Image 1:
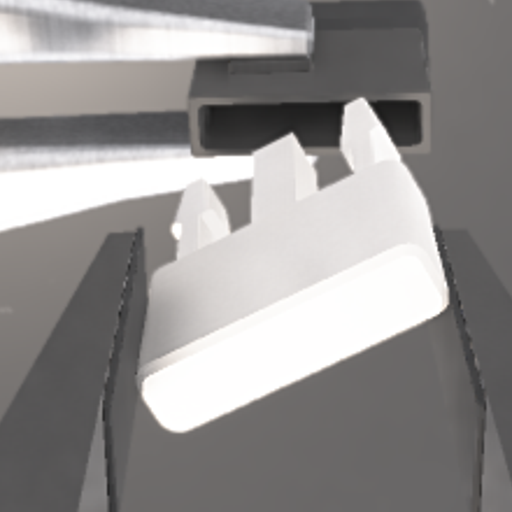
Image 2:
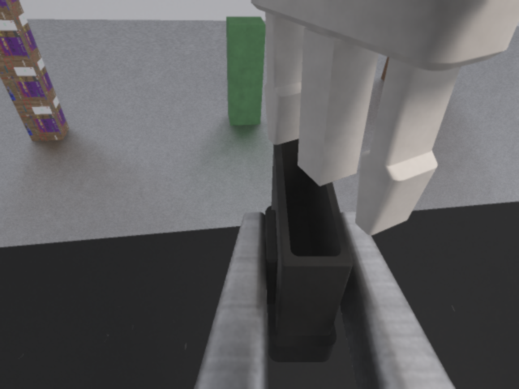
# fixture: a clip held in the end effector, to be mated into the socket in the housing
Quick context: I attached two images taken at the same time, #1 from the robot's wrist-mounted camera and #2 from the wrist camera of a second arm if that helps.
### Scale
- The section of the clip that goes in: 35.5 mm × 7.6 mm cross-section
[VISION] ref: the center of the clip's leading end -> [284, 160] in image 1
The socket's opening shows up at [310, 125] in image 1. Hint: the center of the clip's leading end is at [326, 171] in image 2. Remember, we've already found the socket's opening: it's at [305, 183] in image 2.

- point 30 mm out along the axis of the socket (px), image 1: [307, 228]
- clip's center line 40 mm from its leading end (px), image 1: [289, 310]
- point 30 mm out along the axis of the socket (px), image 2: [325, 21]
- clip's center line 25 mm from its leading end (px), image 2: [343, 15]
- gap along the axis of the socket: 0.64 cm
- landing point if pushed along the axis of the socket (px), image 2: [321, 197]
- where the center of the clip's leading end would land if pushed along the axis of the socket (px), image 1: [285, 140]
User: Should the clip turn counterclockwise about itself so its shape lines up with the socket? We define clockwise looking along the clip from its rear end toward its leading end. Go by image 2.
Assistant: no
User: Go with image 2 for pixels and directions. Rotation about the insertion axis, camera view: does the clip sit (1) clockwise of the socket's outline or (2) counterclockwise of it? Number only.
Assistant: 2
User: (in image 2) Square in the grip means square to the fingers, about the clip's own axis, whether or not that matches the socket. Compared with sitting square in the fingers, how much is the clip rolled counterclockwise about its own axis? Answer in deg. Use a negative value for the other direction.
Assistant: +28
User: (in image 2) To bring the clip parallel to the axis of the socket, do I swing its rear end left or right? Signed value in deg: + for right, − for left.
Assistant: +3
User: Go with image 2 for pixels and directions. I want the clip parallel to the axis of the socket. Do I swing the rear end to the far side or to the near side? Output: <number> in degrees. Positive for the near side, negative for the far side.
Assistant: +2
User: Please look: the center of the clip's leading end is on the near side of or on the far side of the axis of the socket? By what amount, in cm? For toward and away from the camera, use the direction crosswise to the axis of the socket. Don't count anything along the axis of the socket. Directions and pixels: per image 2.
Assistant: near side, 0.34 cm
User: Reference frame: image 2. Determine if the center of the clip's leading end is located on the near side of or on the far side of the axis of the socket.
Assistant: near side
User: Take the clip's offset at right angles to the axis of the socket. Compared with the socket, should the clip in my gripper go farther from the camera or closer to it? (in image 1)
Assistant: It should go closer to the camera.
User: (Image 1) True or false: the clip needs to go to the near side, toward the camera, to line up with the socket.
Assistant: True
